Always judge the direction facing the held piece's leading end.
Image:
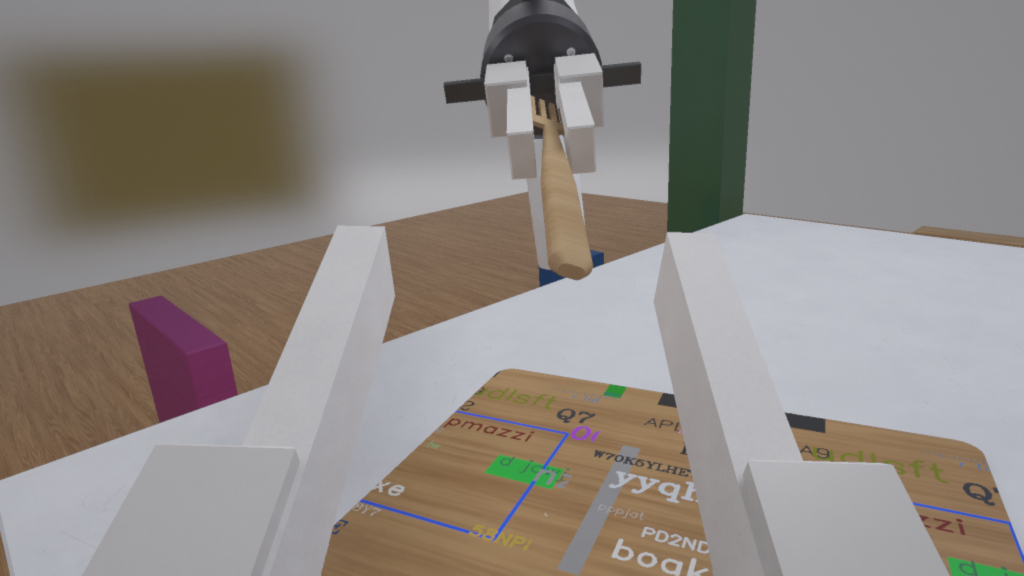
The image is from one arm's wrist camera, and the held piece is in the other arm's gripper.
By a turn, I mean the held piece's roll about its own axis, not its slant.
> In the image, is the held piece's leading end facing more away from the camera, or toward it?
toward

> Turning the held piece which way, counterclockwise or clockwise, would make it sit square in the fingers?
counterclockwise
